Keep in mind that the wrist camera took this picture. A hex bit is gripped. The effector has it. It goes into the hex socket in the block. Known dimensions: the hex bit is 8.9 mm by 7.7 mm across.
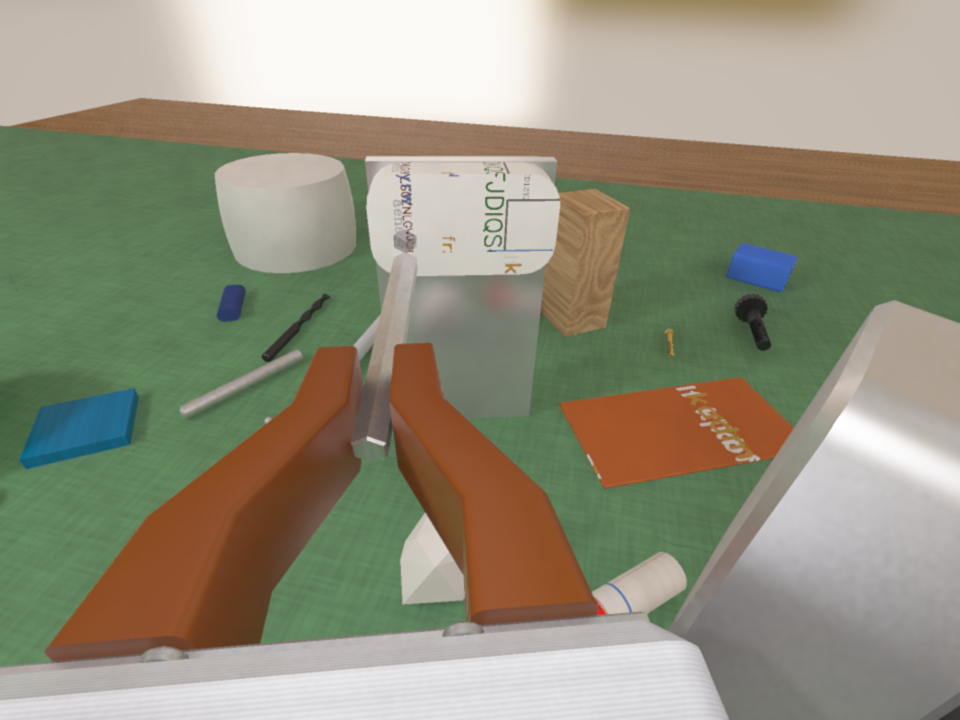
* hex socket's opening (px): (405, 241)
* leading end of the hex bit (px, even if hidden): (406, 262)
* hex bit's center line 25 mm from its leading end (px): (398, 304)
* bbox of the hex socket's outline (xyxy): [393, 229, 416, 253]
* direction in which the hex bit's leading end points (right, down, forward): [-0.01, -0.66, 0.75]
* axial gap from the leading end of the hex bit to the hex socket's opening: 12.0 mm
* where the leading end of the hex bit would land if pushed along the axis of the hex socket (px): (407, 248)
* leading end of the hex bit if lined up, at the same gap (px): (404, 255)

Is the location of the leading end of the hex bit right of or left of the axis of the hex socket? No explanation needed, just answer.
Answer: right

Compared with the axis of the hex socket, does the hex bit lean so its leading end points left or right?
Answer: right

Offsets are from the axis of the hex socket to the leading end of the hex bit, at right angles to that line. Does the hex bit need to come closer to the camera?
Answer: Yes.

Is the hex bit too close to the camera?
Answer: No.

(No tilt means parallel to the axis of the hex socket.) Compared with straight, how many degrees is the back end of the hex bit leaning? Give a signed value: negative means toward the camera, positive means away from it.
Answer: +5°

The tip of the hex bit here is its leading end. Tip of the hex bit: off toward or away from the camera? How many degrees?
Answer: Toward, 5°
